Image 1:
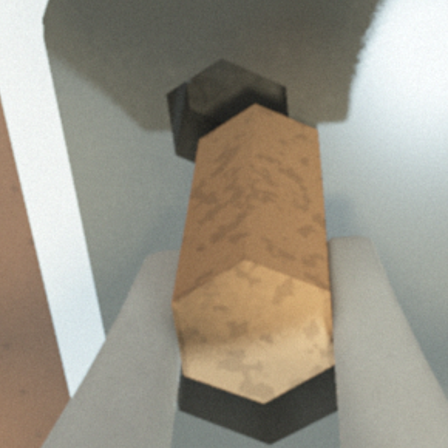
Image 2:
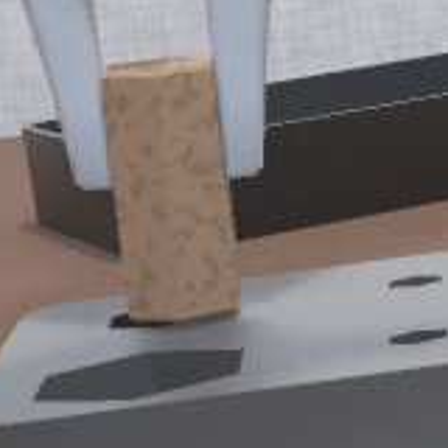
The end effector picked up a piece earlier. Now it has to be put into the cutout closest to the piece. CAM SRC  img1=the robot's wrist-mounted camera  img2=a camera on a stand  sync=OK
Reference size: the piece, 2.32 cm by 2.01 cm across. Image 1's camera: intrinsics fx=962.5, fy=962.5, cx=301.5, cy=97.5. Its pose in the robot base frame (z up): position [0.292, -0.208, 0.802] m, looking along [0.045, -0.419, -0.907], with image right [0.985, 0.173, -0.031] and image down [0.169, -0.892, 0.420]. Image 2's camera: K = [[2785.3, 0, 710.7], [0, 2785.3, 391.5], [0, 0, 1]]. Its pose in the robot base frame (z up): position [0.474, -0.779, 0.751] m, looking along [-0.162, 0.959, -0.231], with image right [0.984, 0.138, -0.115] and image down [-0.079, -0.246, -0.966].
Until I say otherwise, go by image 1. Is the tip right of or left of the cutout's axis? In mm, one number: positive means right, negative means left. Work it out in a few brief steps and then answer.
Tip at (262, 162), cutout at (229, 121)
Gap along the axis ≈ 1.6 mm
Pushed straight in, it lands at (262, 158)
Its miss has a component of 39.3 px right
Scale that way ≈ 5.83 px/mm
Offset = 39.3 / 5.83 = 6.7 mm
So: 6.7

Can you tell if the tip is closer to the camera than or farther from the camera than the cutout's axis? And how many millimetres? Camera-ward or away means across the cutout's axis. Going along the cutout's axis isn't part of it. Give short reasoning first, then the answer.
Image 1: tip at (262, 162), cutout at (229, 121)
Image 2: tip at (186, 311), cutout at (164, 315)
Let g be the gap along the axis, d the offset away from image 1's camera, and s the offset to the right in image 1
s ≈ 6.7 mm
In image 1 it looks 5.7 mm out along the axis: 0.45 g + 0.89 d - 0.04 s = 5.7
In image 2 it looks 0.1 mm out along the axis: 0.98 g - 0.17 d - 0.06 s = 0.1
Solving: g = 1.5 mm, d = 5.9 mm
So: Farther, 5.9 mm

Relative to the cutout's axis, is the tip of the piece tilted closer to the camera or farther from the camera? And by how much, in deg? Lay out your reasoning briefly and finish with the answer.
Tip at (262, 162)
30 mm back along its center line: (257, 264)
If it were straight, that would be at (248, 263)
The difference has a component of 0.0 px farther from the camera
At about 5.8 px/mm, that's 0.0 / 5.8 = 0.0 mm
Its rear end leans asin(0.0 / 30) = 0° that way
So: 0°
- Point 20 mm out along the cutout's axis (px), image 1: (216, 180)
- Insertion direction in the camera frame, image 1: [0.03, -0.42, 0.91]
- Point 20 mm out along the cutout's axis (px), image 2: (147, 211)
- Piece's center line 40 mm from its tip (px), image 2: (161, 98)
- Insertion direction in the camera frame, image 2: [0.12, 0.97, 0.23]
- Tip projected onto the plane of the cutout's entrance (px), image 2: (188, 319)

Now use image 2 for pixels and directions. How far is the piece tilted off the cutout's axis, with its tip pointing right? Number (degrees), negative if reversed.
-3
